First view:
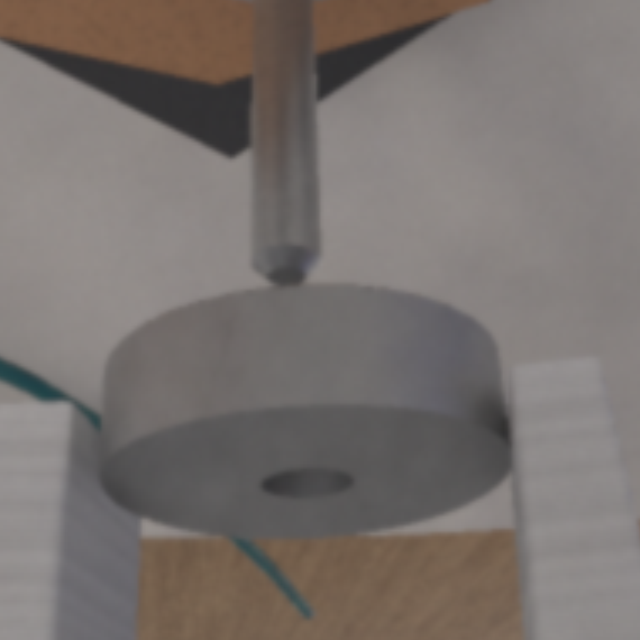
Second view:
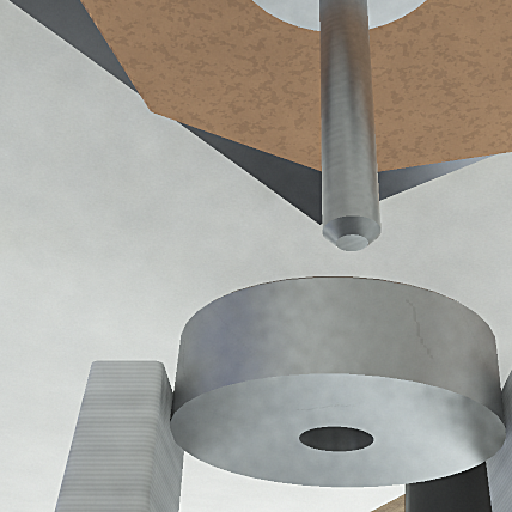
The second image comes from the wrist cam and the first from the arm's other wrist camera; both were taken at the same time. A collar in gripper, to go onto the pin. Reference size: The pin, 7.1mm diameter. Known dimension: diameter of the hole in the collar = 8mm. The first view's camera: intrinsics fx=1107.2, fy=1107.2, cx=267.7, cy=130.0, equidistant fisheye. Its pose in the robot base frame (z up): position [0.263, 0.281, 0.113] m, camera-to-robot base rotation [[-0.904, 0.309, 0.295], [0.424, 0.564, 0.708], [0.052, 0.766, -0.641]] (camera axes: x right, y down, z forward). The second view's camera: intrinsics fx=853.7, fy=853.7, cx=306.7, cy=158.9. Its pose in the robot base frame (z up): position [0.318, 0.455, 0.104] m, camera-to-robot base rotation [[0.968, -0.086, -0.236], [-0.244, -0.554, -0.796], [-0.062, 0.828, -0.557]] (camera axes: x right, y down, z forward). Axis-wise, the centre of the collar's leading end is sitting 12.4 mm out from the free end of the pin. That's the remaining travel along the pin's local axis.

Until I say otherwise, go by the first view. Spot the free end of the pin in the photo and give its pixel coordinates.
[286, 277]

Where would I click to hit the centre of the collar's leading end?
[302, 377]

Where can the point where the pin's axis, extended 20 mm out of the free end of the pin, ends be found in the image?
[287, 469]

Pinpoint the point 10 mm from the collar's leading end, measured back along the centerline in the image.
[307, 481]

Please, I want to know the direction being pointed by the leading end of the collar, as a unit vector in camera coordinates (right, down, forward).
[-0.03, -0.80, 0.60]

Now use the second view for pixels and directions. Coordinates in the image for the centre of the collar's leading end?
[337, 350]

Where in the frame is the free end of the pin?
[352, 243]

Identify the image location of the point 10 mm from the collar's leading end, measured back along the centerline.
[336, 437]

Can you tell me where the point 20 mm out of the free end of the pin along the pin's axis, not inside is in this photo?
[357, 405]

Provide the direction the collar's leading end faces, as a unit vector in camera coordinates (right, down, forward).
[0.03, -0.80, 0.60]

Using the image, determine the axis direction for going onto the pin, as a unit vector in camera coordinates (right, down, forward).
[0.00, -0.80, 0.60]

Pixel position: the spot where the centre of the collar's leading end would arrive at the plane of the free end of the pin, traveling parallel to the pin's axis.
[335, 256]

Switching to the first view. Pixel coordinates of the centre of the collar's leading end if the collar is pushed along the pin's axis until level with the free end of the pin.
[300, 259]

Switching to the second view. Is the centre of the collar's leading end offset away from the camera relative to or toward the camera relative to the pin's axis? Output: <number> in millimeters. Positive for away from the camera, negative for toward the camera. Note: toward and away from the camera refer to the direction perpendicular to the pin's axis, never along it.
3

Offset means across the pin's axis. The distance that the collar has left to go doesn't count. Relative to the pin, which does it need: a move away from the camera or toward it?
toward

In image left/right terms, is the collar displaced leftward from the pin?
Yes

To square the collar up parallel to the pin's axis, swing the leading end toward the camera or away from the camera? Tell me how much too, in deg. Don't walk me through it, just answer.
0 deg

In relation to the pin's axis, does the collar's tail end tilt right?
No

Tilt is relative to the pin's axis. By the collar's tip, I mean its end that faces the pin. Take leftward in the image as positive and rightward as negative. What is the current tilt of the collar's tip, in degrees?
-2°

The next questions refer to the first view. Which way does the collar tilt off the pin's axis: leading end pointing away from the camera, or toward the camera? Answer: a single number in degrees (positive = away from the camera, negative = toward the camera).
0
